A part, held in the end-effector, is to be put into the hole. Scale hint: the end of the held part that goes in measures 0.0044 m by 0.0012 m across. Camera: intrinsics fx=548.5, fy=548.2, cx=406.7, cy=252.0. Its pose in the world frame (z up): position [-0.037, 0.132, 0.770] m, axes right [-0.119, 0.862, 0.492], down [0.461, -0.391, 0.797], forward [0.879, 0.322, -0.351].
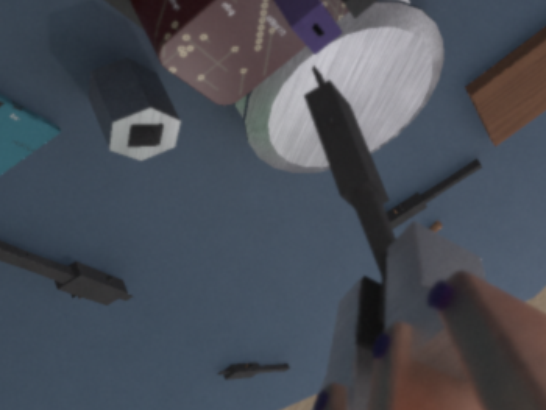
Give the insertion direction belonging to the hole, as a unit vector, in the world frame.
[0.00, 0.00, -1.00]
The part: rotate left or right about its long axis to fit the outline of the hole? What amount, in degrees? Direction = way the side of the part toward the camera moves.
Unclear from this view: somewhere between 19° left and 11° right. A closer look or another angle would help.
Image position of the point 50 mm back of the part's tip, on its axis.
x=376, y=224
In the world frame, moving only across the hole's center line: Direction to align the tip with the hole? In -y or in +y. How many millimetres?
+y, 4.4 mm
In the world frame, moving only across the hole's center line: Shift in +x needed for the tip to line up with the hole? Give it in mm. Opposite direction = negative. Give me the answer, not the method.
-5.5
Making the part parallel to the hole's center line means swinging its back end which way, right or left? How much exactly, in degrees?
Right, 8°
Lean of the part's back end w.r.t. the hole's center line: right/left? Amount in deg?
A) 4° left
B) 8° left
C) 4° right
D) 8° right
B
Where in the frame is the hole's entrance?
x=317, y=30
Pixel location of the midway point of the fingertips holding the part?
x=407, y=281
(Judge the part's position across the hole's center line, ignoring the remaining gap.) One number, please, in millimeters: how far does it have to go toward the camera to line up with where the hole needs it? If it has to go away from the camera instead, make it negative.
+3.3 mm
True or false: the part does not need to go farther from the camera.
True
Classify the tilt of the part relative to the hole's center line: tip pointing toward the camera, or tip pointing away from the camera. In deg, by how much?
Away, 6°
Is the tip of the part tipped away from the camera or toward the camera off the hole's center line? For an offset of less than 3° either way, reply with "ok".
Away
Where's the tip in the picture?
x=316, y=71
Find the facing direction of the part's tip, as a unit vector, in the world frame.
[0.03, 0.17, -0.98]
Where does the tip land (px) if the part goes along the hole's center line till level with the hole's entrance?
x=303, y=51
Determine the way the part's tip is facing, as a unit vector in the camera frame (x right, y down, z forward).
[-0.34, -0.84, 0.42]
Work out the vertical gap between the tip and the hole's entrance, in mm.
8.0 mm
